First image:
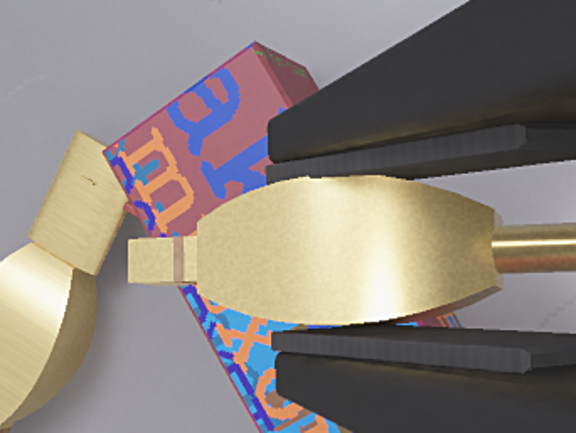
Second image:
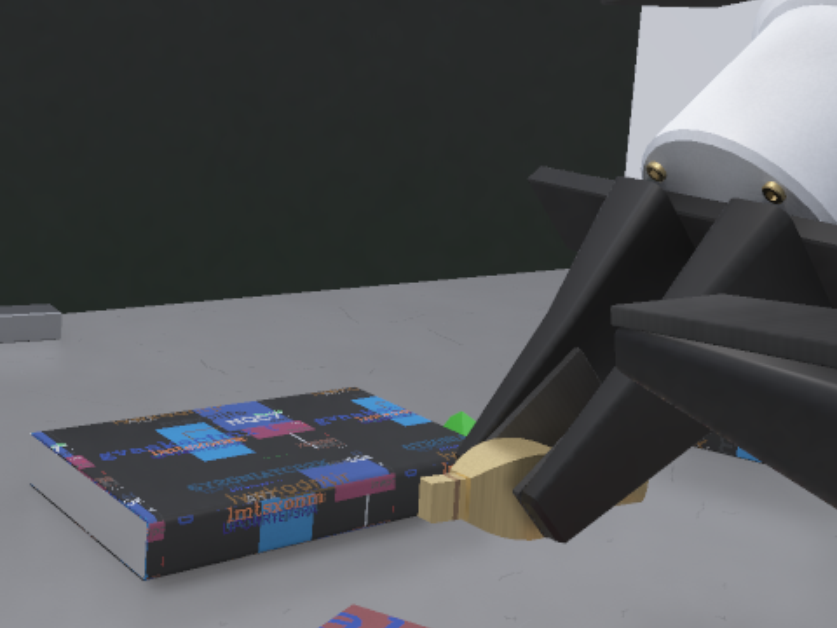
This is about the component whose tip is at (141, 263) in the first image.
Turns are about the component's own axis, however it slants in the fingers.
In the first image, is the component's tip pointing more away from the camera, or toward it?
Away
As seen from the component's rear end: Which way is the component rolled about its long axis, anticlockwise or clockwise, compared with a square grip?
Clockwise
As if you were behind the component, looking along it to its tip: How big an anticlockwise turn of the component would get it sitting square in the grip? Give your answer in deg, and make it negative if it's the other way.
+4
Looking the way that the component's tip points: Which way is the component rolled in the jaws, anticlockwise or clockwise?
Clockwise
